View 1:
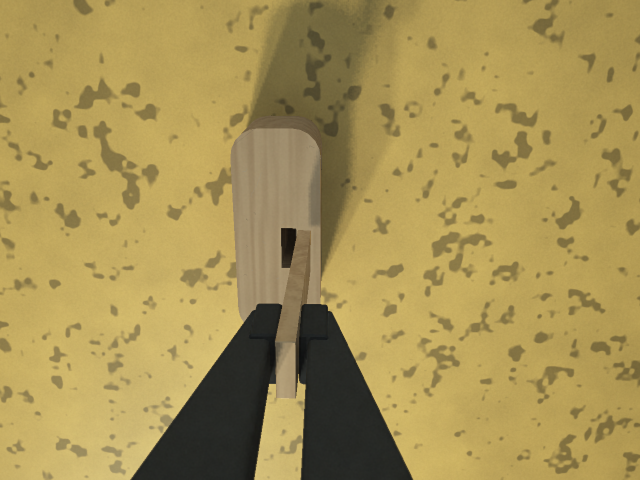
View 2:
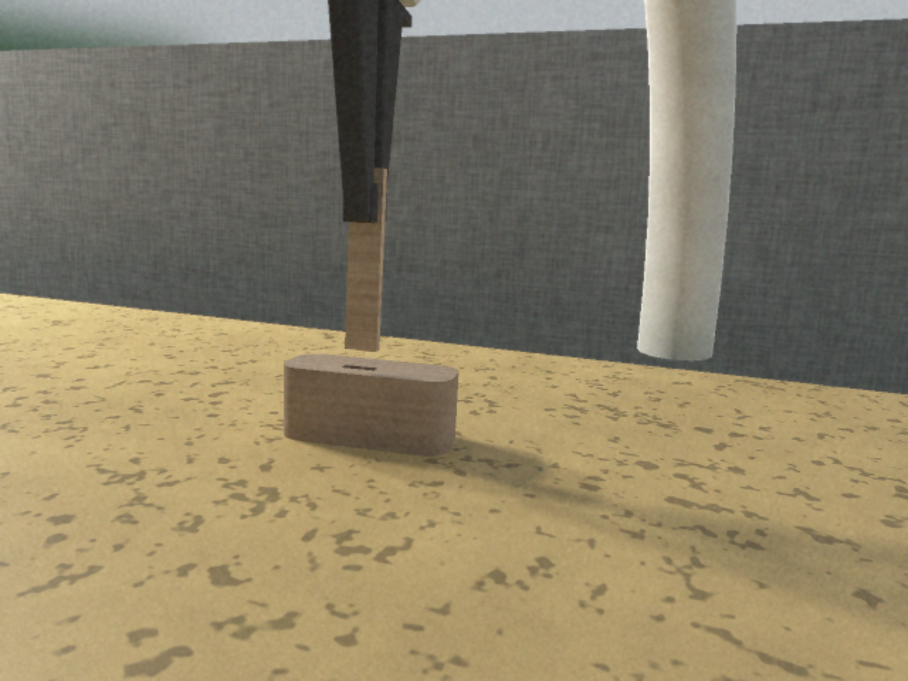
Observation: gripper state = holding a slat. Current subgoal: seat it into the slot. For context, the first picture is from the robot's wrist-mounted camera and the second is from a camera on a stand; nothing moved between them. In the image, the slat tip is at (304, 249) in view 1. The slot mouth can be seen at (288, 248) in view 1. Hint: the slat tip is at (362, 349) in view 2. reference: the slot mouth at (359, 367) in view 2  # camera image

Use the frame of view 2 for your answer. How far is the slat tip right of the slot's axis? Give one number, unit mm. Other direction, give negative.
1.1

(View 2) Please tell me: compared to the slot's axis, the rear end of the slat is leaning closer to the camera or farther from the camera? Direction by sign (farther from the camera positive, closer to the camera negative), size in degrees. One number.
0

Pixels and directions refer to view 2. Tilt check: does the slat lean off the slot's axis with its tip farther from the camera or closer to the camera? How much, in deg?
0°

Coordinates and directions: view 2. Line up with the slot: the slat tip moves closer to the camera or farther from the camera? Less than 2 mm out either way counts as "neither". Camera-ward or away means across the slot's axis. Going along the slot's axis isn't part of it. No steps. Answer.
Farther

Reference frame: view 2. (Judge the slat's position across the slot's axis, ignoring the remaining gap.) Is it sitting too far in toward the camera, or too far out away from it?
Too far in toward the camera
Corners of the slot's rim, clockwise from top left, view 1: (280, 228), (296, 228), (296, 267), (281, 267)
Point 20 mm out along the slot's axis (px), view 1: (285, 267)
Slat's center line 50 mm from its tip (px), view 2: (366, 245)
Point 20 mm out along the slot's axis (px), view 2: (360, 328)
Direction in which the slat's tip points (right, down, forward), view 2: [-0.06, 0.98, 0.18]
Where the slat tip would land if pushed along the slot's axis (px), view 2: (361, 371)
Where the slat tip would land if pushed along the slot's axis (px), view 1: (305, 240)

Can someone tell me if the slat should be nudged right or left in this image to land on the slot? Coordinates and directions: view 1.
It should be nudged left.
